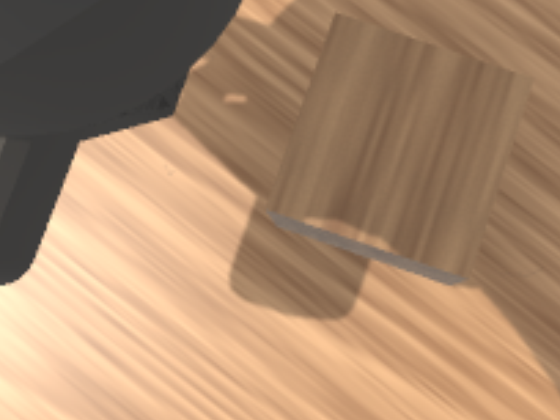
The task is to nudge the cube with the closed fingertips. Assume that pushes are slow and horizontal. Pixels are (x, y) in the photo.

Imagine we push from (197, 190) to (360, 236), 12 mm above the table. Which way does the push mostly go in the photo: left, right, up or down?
right

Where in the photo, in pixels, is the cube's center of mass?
(396, 157)

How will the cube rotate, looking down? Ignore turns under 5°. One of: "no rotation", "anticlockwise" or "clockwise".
anticlockwise
